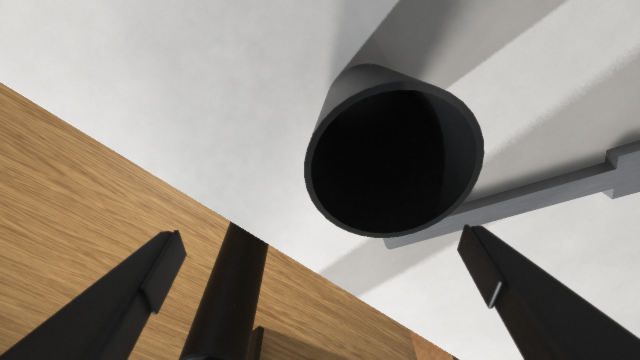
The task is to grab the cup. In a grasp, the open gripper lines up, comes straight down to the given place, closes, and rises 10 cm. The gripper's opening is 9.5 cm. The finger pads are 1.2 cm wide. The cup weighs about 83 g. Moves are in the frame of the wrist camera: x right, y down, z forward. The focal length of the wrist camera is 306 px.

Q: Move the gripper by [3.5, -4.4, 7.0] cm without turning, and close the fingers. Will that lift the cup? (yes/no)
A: yes

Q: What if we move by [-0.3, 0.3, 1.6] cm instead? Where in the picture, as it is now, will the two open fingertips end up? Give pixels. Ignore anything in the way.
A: [193, 241] and [433, 237]

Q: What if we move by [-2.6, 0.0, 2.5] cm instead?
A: [146, 230] and [371, 226]
